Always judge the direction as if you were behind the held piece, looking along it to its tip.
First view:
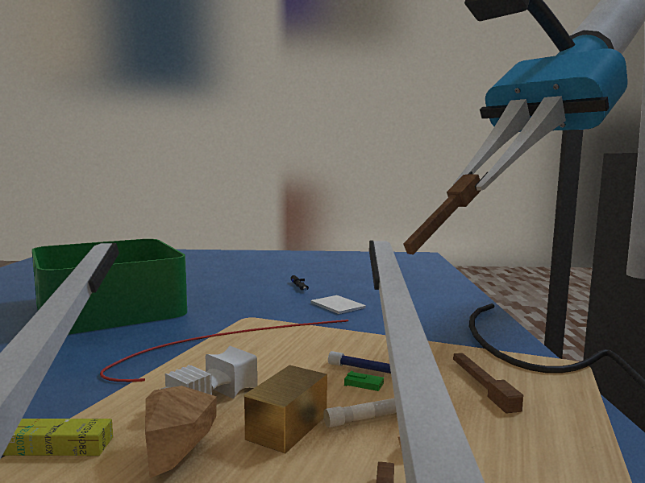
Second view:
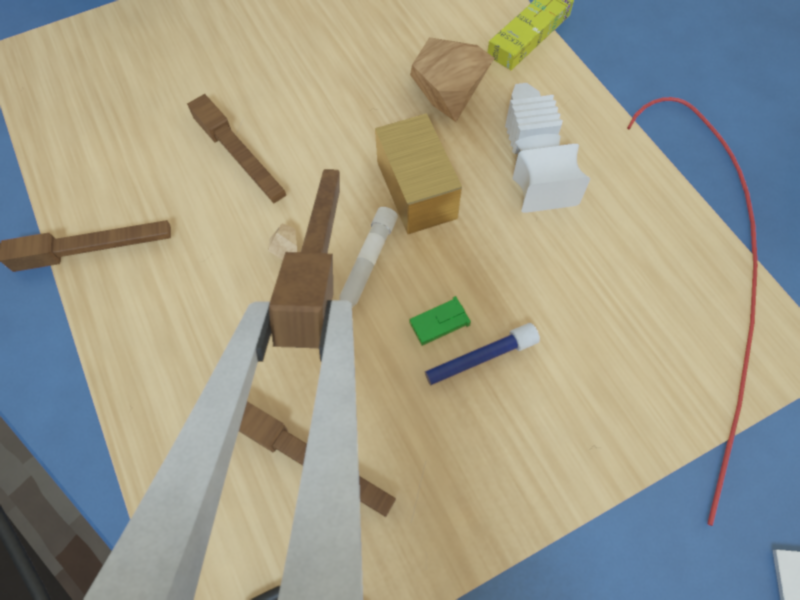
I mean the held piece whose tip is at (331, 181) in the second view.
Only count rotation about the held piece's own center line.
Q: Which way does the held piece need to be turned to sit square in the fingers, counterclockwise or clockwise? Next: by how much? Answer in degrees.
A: Counterclockwise, 2.9°
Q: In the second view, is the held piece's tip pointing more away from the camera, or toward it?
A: Away
